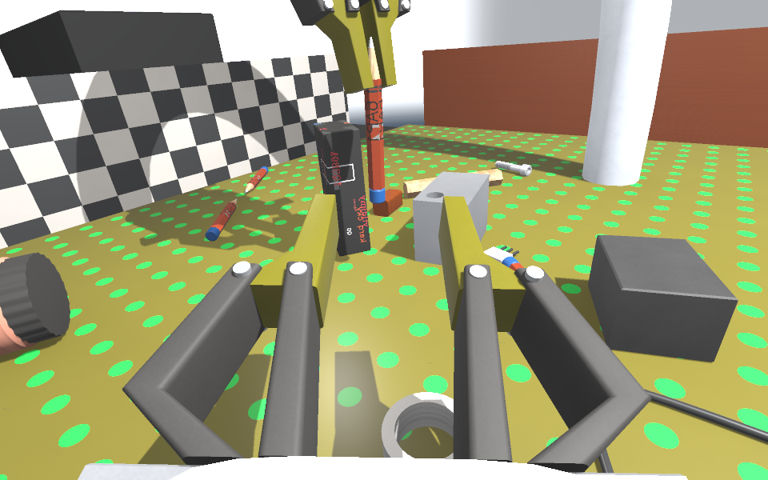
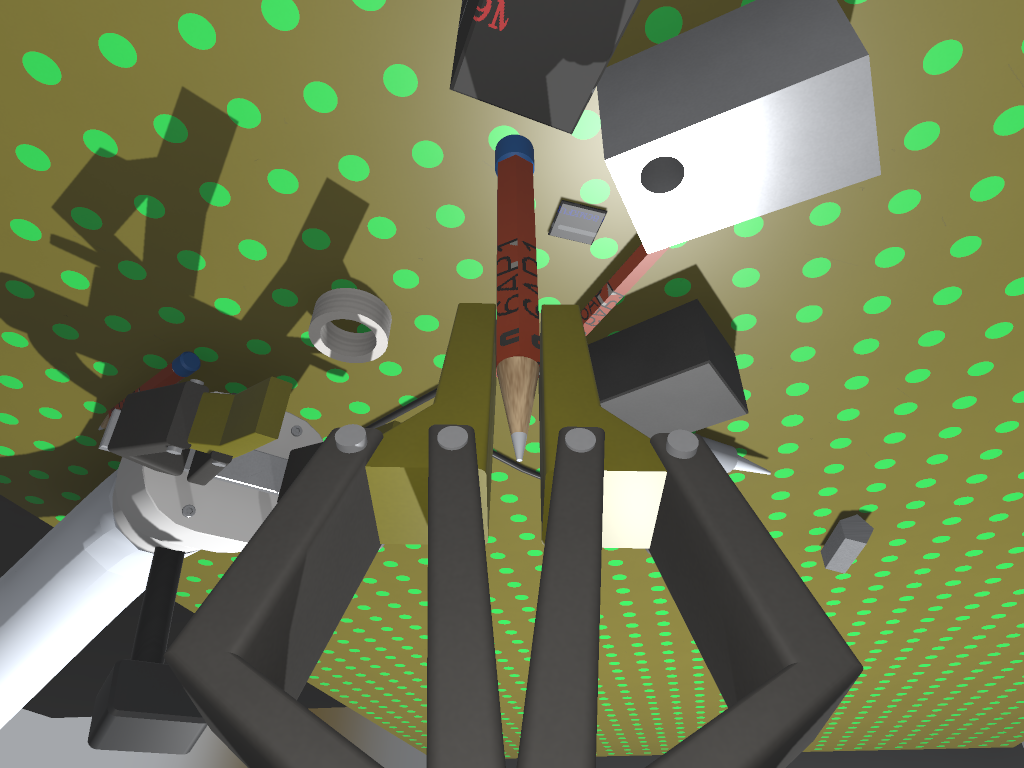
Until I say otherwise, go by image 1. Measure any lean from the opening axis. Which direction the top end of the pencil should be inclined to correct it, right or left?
It should be inclined to the left.
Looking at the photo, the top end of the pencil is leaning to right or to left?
right
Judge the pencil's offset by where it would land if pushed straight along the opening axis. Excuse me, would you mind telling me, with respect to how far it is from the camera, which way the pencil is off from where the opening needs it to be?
Too near the camera
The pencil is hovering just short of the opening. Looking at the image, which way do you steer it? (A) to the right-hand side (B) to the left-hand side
A
